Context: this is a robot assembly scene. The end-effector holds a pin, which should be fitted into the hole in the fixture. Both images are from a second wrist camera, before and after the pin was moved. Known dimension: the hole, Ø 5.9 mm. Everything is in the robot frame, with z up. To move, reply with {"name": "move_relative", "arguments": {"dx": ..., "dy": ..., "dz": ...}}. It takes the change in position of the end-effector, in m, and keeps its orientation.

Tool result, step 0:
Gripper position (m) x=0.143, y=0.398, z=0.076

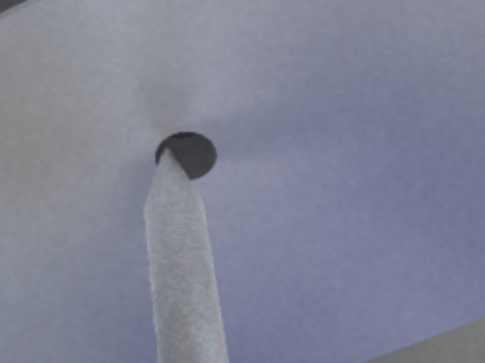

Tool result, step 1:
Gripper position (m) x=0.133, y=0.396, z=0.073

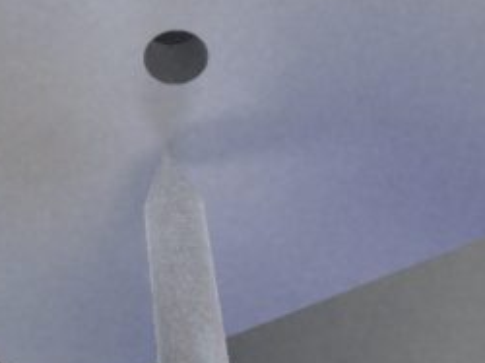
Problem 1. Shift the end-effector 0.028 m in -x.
{"name": "move_relative", "arguments": {"dx": -0.028, "dy": 0.000, "dz": 0.000}}
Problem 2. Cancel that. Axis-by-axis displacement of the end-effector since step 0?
x=-0.010, y=-0.002, z=-0.003
